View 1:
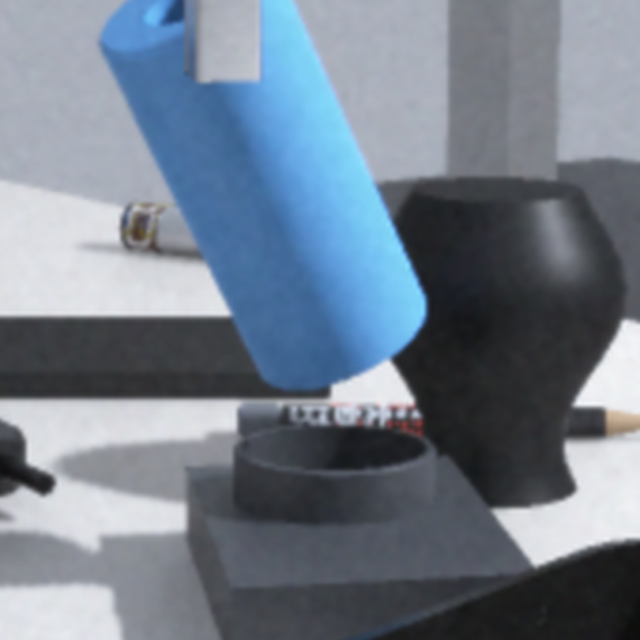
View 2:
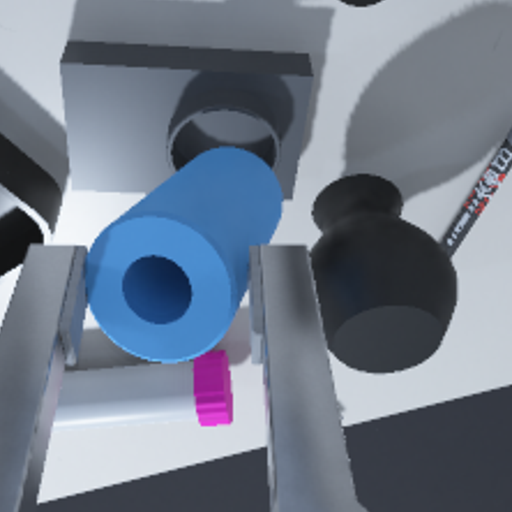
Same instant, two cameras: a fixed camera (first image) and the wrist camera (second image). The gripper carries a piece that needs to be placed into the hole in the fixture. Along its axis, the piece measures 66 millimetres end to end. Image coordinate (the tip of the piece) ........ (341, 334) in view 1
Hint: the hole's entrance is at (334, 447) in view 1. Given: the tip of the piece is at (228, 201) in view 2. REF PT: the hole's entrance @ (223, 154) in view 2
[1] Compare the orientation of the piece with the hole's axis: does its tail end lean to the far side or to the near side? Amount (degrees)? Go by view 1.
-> Near side, 19 deg
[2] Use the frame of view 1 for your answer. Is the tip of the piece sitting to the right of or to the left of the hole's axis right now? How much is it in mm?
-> Right, 1.2 mm
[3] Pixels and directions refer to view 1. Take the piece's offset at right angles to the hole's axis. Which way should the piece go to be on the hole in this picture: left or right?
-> left
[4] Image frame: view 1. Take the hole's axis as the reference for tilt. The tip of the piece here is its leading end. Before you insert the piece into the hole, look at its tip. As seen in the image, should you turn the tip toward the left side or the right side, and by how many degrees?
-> The left side, 22 degrees
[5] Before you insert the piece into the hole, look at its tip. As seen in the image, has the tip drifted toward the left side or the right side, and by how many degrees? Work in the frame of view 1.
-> The right side, 22 degrees
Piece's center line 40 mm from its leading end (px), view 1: (250, 139)
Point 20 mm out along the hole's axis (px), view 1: (334, 333)
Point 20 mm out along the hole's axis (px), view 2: (224, 198)
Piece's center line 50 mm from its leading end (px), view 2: (179, 261)
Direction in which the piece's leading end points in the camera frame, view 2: [0.22, -0.23, 0.95]
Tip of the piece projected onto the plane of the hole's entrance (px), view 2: (227, 158)
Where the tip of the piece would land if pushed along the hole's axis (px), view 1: (341, 444)
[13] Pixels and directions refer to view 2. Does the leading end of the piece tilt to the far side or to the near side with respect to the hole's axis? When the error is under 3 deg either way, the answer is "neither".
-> Far side
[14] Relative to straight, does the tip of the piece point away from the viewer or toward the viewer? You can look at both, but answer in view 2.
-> away
